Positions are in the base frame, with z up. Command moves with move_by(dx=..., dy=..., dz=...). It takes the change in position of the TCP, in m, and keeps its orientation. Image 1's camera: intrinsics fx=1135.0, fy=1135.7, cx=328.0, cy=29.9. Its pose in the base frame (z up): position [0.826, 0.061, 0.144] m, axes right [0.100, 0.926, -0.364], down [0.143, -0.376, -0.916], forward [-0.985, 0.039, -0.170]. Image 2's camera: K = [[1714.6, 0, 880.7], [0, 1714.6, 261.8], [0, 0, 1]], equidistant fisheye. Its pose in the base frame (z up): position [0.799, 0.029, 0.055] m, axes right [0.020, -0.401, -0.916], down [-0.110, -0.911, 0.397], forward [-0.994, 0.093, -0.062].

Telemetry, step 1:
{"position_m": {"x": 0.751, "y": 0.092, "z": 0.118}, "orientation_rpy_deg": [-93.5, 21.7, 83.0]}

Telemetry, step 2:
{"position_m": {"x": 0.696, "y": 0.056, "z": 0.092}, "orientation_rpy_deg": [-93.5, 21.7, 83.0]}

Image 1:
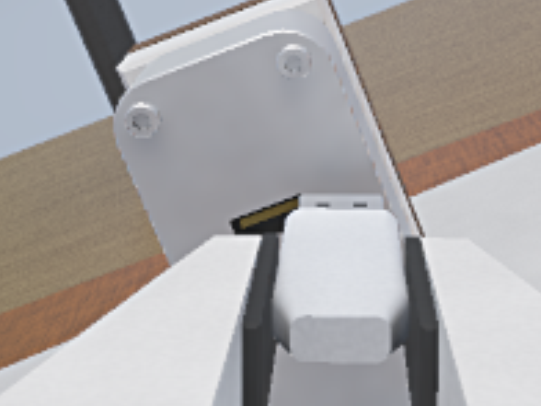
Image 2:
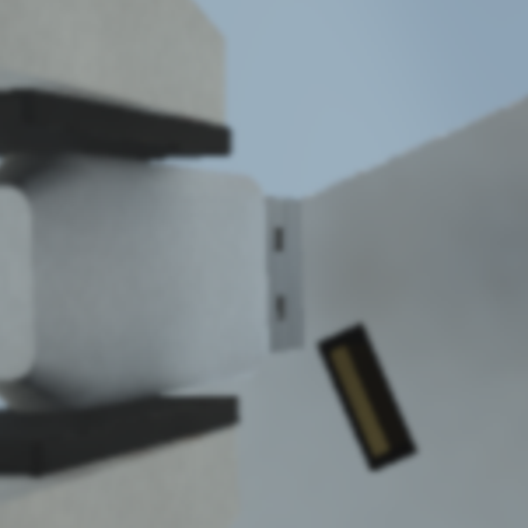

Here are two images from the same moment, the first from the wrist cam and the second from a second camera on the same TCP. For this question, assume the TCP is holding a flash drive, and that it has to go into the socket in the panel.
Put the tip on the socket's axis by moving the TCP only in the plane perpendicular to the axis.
move_by(dx=-0.001, dy=-0.012, dz=-0.001)
